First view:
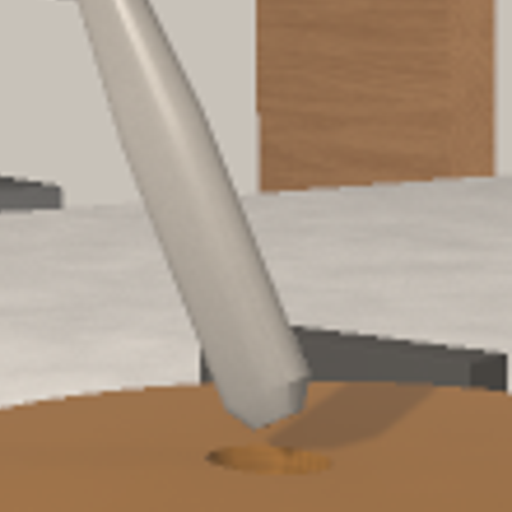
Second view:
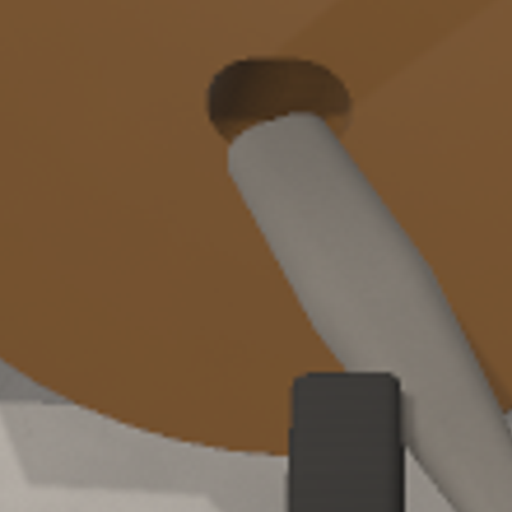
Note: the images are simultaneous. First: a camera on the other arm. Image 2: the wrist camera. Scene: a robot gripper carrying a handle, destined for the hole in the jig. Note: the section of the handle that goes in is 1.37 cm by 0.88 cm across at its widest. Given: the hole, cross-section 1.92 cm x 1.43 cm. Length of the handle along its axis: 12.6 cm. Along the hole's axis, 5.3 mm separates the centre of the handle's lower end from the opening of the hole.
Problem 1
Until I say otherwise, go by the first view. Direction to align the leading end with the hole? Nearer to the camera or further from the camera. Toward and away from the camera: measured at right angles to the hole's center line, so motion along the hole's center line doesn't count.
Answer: Nearer
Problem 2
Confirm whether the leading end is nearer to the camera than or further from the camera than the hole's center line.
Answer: Further
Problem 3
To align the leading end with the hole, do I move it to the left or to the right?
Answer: Left
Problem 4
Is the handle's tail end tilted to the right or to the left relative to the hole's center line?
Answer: Left
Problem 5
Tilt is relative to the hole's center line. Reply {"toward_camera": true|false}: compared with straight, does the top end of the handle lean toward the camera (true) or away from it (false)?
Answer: {"toward_camera": false}
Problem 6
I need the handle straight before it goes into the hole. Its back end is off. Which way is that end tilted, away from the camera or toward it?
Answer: Away from the camera.
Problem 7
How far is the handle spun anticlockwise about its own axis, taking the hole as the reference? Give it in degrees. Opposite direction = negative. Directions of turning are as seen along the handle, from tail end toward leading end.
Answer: 9
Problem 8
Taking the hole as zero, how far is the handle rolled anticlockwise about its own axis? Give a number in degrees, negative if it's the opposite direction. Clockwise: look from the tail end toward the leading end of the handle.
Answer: 9
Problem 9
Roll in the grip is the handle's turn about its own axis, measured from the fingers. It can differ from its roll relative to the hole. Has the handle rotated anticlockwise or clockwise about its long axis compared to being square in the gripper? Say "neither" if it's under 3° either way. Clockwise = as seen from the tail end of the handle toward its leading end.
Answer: Anticlockwise
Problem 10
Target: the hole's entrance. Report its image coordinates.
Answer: (269, 459)
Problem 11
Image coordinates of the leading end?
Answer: (278, 420)
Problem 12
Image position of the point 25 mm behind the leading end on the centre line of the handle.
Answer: (211, 252)
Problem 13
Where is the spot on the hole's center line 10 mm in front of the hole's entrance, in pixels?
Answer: (268, 388)
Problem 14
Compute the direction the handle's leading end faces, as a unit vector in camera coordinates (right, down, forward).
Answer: [0.36, 0.92, -0.15]
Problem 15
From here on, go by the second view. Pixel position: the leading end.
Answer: (272, 139)
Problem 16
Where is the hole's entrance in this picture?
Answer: (278, 107)
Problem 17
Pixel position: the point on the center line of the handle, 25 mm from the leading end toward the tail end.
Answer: (324, 222)
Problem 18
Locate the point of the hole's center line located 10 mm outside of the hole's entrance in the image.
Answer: (264, 146)
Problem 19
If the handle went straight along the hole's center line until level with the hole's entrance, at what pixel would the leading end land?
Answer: (279, 119)
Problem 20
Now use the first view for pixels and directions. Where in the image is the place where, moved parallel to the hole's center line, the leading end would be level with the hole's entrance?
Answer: (278, 457)
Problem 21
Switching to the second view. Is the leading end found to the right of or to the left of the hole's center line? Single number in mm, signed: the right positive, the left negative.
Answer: 0.7
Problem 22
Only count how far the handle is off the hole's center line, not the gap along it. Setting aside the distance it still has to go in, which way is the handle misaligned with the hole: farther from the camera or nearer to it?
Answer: Farther
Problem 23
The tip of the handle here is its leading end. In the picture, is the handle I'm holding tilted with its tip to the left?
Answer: Yes
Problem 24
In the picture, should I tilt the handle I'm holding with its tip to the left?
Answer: No
